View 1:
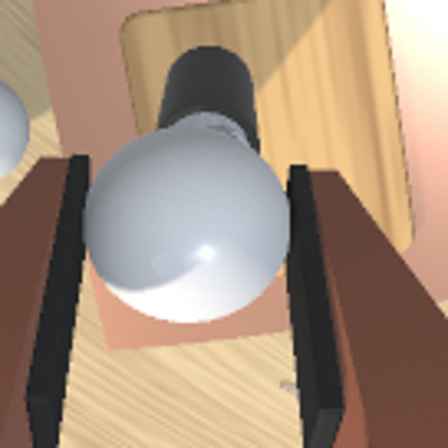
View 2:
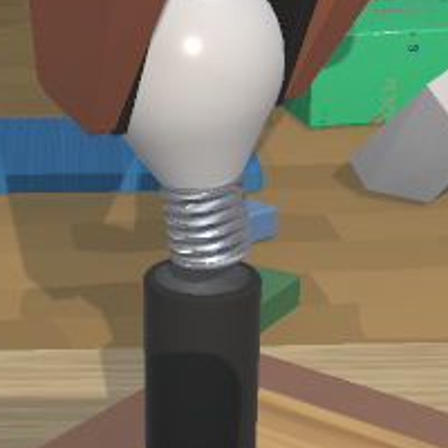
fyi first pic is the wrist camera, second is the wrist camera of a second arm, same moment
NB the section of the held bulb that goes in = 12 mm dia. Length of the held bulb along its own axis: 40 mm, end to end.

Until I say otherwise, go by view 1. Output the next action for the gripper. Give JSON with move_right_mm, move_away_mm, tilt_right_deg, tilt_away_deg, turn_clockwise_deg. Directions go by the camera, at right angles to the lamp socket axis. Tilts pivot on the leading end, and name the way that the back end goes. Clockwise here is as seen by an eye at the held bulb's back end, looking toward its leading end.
{"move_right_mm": -1.6, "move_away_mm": 0.0, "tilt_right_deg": 7, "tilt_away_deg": 3, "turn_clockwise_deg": 0}
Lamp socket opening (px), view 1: (206, 151)
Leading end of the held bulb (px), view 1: (216, 158)
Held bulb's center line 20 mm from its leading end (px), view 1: (195, 204)
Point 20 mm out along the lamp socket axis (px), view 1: (203, 204)
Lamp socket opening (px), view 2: (202, 275)
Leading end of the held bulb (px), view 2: (211, 253)
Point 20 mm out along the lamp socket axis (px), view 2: (204, 134)
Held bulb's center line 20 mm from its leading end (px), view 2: (193, 113)
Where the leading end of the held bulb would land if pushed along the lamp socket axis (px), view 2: (210, 273)
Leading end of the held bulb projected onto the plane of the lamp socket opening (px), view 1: (216, 152)
